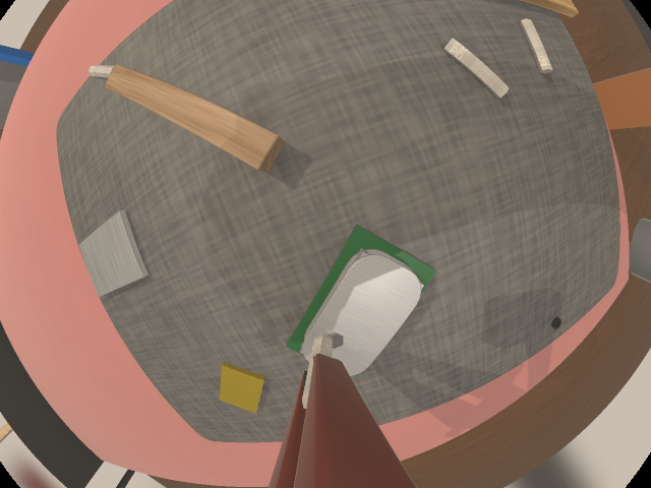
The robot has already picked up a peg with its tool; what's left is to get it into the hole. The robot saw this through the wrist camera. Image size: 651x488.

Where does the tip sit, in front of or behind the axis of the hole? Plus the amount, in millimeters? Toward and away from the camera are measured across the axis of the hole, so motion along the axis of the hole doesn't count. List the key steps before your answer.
Tip at (323, 342), hole at (334, 340)
Gap along the axis ≈ 1.2 mm
Pushed straight in, it lands at (323, 340)
Its miss has a component of 0.7 px away from the viewer
Scale that way ≈ 1.45 px/mm
Offset = 0.7 / 1.45 = 0.5 mm
So: 0.5 mm behind
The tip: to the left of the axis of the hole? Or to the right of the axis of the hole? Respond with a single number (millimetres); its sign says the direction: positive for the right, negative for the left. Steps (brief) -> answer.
Tip at (323, 342), hole at (334, 340)
Gap along the axis ≈ 1.2 mm
Pushed straight in, it lands at (323, 340)
Its miss has a component of 10.3 px to the left
Scale that way ≈ 1.84 px/mm
Offset = 10.3 / 1.84 = 5.6 mm
So: -5.6
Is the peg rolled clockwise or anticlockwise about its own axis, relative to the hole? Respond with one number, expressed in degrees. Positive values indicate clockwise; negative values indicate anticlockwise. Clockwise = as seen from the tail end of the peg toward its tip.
-3
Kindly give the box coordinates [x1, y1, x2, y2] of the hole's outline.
[324, 332, 343, 348]
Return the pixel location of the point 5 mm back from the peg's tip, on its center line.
(322, 347)
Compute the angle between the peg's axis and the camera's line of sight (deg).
35
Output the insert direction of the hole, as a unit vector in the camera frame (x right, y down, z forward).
[0.06, -0.21, 0.98]
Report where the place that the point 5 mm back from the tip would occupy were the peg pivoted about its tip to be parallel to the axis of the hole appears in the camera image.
(323, 347)
